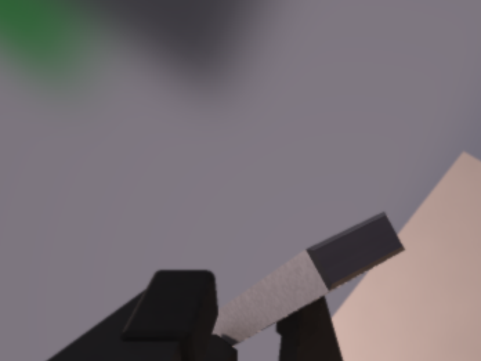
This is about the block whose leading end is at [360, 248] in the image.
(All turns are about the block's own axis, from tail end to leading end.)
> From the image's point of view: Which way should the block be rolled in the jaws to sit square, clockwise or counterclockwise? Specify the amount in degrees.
9 degrees counterclockwise

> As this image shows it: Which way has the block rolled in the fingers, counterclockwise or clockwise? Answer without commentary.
Clockwise
